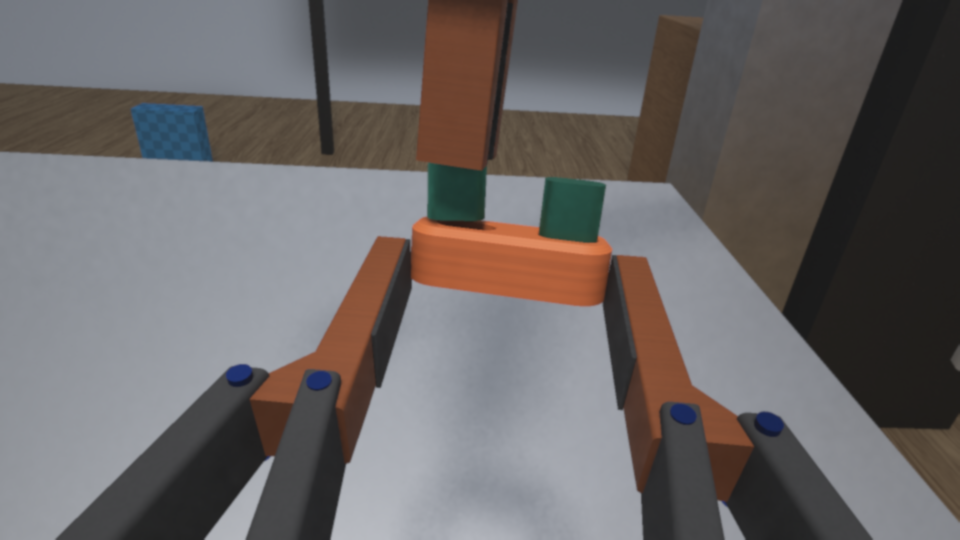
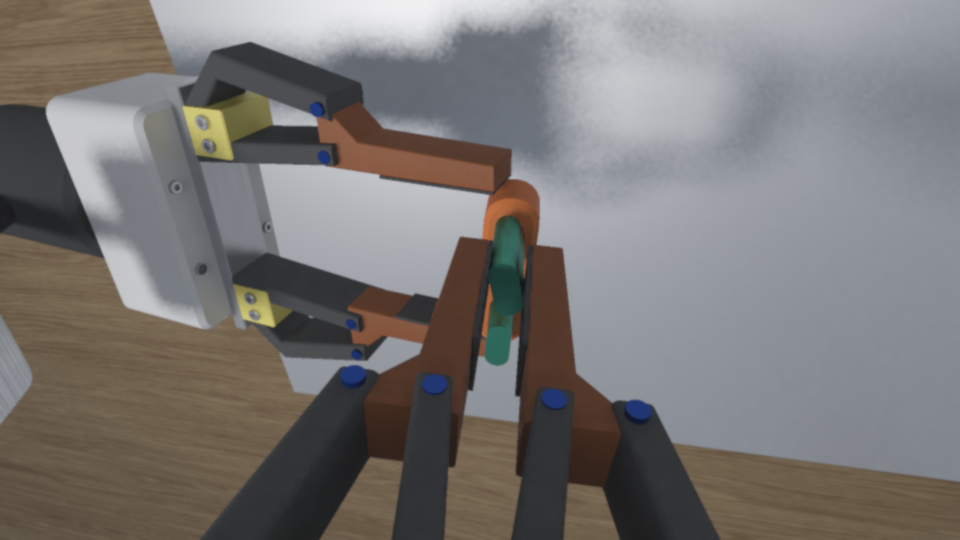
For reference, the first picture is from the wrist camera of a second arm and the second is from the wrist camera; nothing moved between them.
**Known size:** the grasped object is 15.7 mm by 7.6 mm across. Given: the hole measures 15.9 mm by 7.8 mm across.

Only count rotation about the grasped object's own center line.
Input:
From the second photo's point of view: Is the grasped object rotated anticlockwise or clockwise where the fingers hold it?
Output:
anticlockwise
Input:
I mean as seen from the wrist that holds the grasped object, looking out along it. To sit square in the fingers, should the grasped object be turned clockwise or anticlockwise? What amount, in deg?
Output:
clockwise, 15°
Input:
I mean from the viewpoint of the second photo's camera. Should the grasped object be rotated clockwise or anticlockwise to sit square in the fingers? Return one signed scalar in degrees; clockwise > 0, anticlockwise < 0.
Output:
15
